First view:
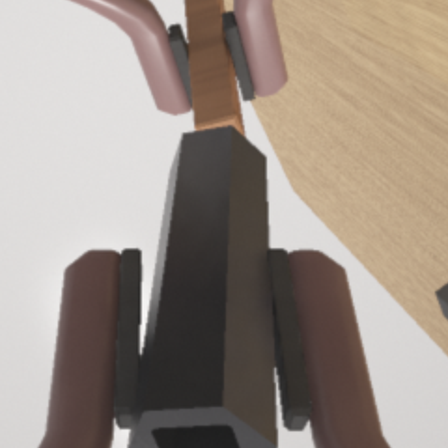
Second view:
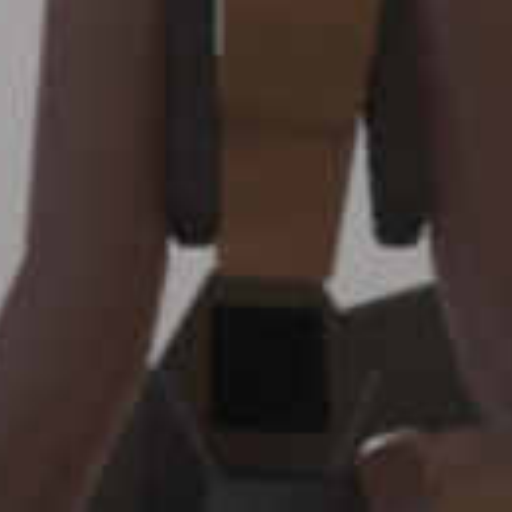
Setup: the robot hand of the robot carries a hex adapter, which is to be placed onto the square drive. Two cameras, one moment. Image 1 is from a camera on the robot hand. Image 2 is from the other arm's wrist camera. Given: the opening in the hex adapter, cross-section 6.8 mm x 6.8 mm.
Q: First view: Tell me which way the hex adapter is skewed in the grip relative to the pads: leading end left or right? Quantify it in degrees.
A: Right, 6°
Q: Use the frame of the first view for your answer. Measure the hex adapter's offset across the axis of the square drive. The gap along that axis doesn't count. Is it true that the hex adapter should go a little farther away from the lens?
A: Yes
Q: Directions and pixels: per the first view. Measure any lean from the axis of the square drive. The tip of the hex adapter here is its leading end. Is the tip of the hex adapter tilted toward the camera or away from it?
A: away
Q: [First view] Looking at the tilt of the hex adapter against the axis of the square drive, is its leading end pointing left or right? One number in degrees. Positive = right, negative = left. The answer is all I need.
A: +6
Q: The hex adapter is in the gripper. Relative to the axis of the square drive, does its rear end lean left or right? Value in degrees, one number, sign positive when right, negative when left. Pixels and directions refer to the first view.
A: -6
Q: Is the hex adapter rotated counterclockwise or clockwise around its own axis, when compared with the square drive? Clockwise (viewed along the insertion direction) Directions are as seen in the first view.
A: Clockwise
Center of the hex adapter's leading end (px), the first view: (217, 161)
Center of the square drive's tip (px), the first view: (220, 136)
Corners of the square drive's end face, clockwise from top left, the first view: (197, 128), (234, 118), (244, 144), (208, 153)
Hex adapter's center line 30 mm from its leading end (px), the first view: (205, 364)
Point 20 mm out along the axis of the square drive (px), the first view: (235, 253)
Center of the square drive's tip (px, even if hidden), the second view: (275, 217)
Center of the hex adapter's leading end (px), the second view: (268, 366)
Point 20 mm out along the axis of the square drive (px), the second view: (264, 342)
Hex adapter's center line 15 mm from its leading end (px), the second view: (242, 495)
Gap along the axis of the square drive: 9 mm
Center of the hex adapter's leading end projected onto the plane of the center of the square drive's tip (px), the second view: (274, 310)
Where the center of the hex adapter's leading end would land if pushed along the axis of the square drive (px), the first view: (212, 114)
